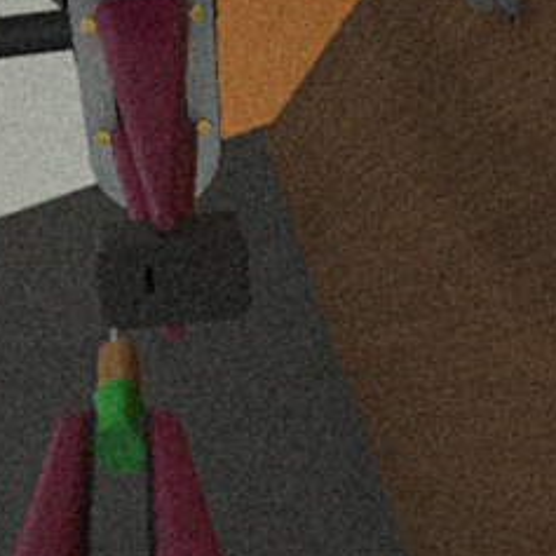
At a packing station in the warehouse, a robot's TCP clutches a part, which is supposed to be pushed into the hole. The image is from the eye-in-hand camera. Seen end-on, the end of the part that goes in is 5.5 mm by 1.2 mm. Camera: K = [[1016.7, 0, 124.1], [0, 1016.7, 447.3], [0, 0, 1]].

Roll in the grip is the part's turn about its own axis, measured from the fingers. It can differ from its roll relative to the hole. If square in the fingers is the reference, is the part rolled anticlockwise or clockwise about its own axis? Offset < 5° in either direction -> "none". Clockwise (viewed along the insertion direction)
anticlockwise
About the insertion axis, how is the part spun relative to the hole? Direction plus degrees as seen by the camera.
CCW 19.1°
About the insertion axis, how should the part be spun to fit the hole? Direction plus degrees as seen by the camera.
CW 19.1°
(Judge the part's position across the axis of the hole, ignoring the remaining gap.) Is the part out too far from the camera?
Yes
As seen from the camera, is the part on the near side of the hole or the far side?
far
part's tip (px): [120, 337]
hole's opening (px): [150, 279]
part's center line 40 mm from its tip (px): [119, 436]
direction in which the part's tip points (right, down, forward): [0.00, -0.50, 0.87]
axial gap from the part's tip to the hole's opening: 10.0 mm
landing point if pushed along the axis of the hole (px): [120, 317]
